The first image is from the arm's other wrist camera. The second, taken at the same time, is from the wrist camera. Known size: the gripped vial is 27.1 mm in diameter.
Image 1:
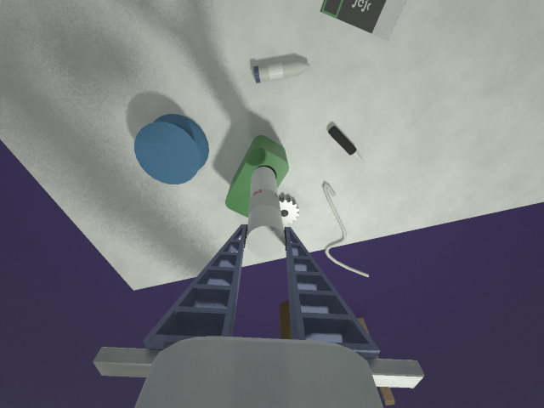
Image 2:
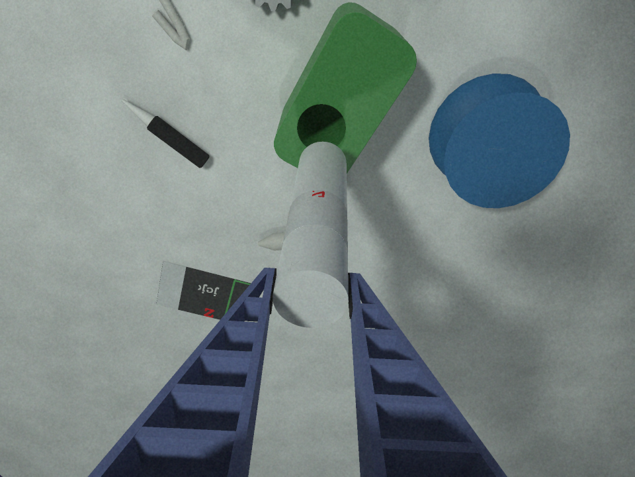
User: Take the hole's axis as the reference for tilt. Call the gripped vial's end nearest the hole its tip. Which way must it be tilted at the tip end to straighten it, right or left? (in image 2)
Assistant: left
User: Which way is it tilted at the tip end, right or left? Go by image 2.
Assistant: right
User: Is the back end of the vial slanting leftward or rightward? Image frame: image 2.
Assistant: It slants leftward.
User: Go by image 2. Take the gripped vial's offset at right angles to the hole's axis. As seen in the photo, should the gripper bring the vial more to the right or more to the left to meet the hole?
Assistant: It should bring it more to the left.
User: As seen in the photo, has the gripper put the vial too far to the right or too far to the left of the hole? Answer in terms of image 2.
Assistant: It has put it too far to the right.
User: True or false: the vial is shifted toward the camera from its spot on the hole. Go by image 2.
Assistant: False
